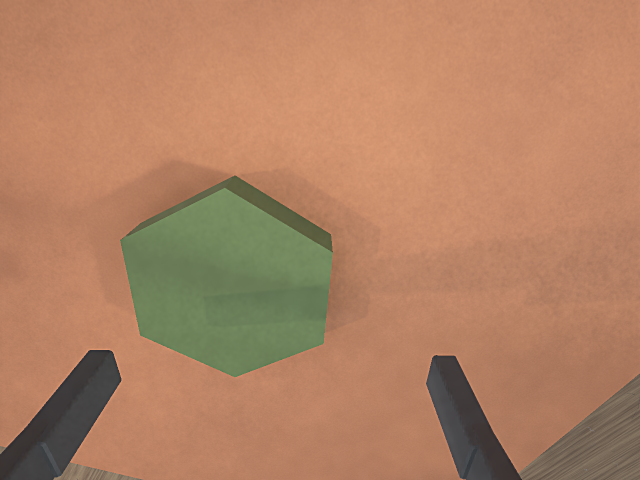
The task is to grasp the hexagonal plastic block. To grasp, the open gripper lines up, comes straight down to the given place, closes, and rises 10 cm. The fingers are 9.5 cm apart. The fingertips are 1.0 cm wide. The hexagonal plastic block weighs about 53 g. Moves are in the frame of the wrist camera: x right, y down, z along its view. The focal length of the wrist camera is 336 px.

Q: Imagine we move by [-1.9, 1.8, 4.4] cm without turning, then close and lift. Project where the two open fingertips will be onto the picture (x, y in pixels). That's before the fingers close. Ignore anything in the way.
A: [135, 368] and [353, 371]

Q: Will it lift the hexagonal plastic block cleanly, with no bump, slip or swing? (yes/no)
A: no

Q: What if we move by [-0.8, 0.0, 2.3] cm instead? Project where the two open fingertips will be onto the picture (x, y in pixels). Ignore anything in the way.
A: [134, 342] and [389, 346]

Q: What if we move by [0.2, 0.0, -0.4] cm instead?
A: [118, 370] and [441, 375]
